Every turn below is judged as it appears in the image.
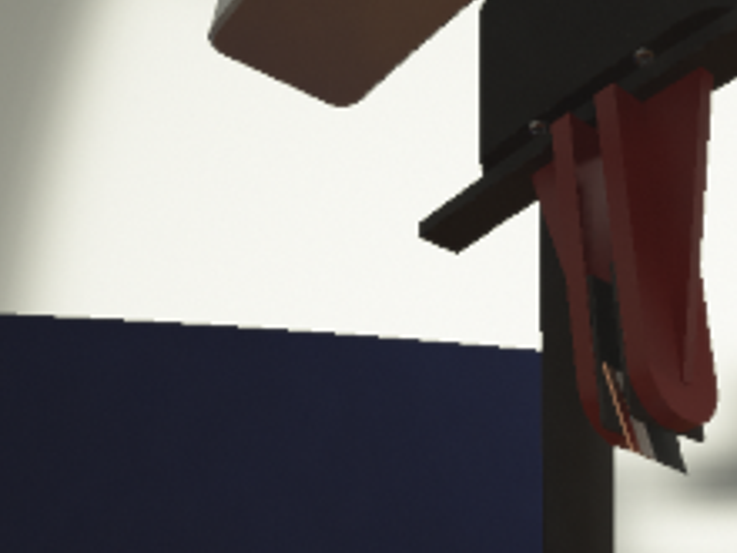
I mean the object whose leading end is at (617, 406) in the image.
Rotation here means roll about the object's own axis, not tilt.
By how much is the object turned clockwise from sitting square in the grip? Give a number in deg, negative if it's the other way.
-8
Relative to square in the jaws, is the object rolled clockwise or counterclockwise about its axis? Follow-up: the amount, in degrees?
8° counterclockwise
